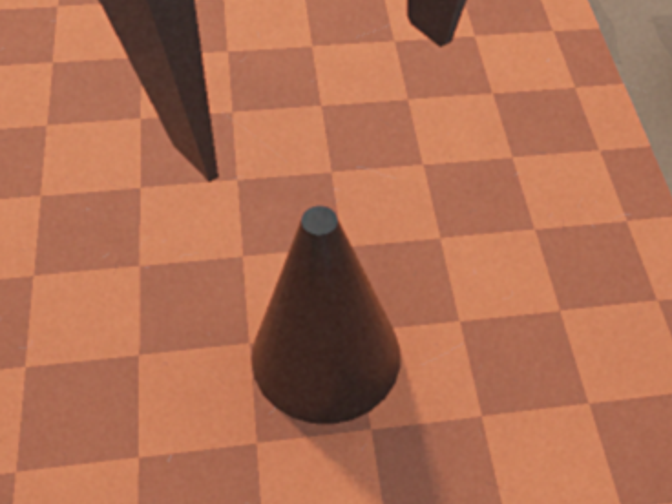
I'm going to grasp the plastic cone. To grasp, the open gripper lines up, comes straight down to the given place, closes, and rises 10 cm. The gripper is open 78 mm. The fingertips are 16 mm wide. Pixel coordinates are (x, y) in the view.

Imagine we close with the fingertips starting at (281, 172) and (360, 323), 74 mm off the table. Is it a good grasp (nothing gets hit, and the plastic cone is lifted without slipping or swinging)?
Yes.
